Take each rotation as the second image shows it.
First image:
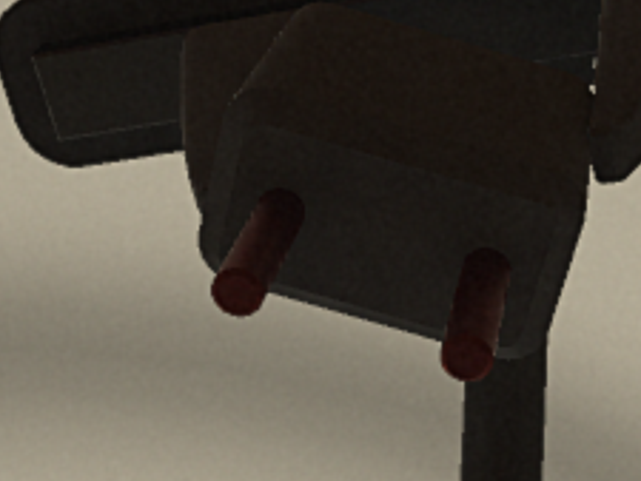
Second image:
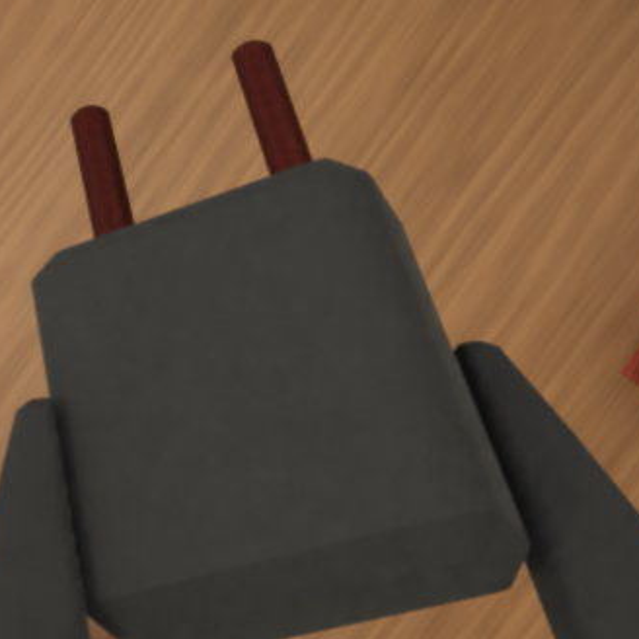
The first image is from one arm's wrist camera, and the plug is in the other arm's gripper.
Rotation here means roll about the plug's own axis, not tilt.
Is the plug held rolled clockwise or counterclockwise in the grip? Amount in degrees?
counterclockwise, 27°

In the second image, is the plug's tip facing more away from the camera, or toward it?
away

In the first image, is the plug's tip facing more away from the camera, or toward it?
toward
